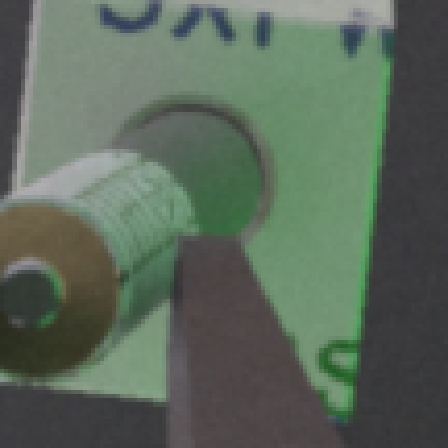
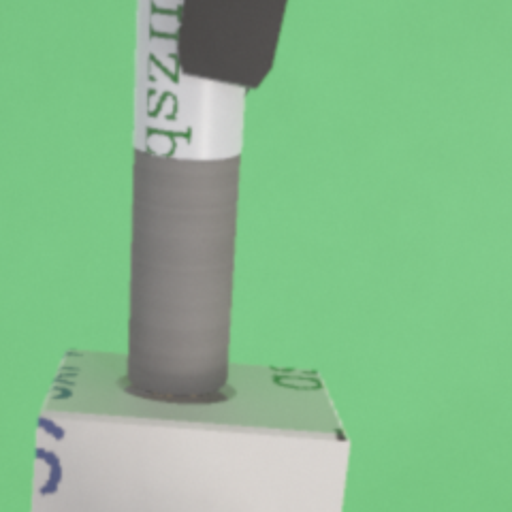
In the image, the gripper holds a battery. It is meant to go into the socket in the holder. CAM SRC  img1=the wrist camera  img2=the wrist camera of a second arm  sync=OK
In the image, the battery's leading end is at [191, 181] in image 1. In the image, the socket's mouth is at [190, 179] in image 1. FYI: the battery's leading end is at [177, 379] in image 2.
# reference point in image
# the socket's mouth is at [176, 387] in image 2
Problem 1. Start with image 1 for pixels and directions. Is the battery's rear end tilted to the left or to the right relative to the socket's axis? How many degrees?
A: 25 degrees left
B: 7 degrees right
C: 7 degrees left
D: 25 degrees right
C
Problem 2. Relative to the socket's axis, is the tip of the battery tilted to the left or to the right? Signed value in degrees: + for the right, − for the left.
+7
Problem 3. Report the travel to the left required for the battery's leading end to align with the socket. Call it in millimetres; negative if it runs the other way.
0
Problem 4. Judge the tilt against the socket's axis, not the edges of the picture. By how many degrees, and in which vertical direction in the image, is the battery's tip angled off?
4° down
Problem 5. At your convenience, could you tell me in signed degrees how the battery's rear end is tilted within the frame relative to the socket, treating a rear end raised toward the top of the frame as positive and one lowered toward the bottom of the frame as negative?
+4°
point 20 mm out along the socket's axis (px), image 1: [169, 240]
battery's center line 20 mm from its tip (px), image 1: [131, 223]
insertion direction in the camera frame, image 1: [0.02, -0.03, 1.00]
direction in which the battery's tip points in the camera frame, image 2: [-0.08, 0.93, 0.35]
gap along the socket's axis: 1 mm
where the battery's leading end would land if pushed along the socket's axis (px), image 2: [176, 387]
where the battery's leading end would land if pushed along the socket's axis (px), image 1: [191, 179]
